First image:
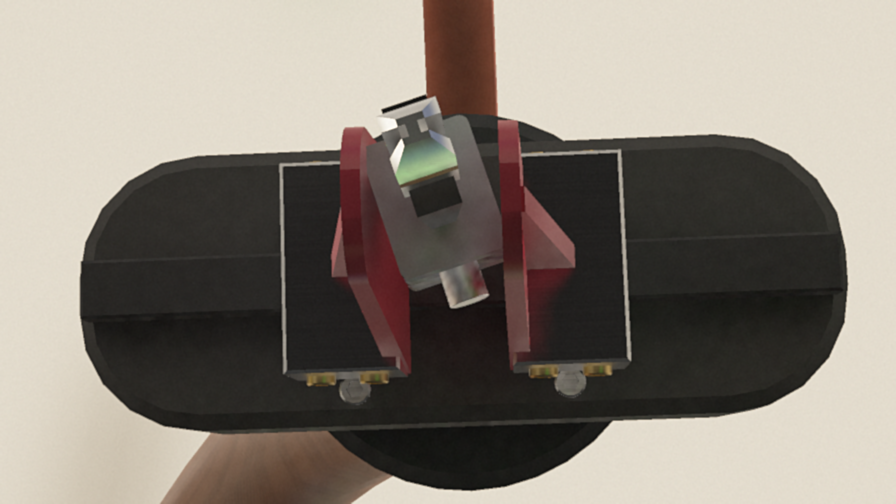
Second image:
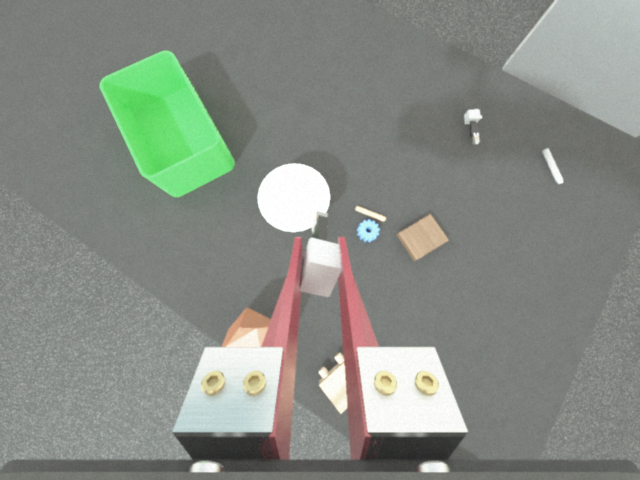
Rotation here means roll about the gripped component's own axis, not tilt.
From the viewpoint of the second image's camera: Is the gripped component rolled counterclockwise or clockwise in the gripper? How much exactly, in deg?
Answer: Clockwise, 17°
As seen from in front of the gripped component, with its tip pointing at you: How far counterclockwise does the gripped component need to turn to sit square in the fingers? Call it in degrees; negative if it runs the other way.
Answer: -17
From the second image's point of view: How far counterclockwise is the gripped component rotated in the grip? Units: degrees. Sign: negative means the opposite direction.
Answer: -17
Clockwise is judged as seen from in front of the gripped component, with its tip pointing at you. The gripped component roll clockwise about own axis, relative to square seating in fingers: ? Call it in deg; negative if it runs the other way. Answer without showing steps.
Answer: -17
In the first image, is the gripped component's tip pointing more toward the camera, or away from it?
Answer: Toward
